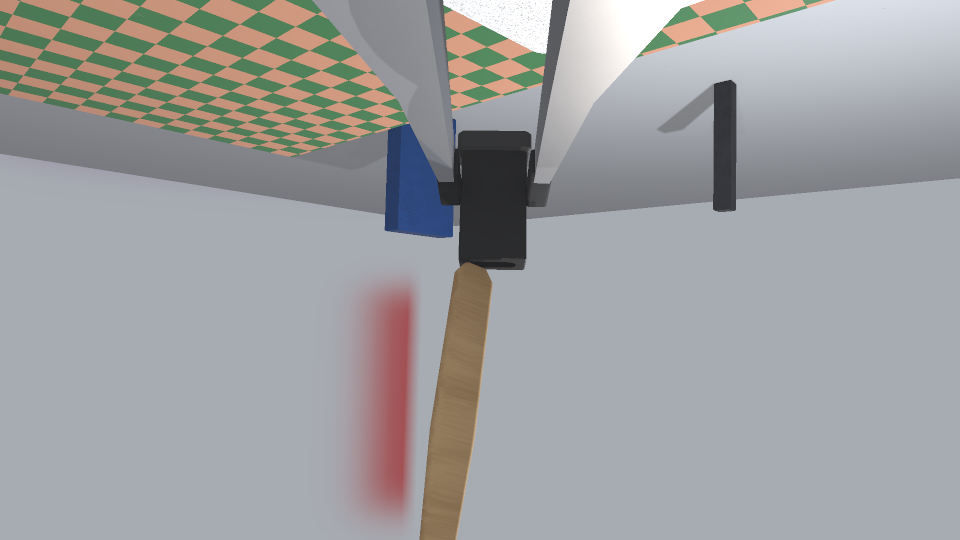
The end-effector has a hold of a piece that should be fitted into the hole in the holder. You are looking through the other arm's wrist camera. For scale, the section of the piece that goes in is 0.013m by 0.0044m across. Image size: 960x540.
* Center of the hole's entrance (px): (492, 264)
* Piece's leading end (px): (475, 267)
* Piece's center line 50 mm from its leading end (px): (453, 426)
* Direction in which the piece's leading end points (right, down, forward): [0.12, -0.85, 0.51]
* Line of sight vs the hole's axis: 74°
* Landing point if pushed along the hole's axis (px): (475, 264)

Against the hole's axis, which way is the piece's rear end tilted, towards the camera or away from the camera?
Towards

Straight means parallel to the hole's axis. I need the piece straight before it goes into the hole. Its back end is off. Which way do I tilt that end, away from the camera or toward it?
Away from the camera.

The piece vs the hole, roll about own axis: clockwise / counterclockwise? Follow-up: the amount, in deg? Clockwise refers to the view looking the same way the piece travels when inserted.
Clockwise, 31°

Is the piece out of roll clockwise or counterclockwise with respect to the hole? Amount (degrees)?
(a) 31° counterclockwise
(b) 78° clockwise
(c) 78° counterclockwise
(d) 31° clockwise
d

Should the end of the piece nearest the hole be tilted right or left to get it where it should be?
left
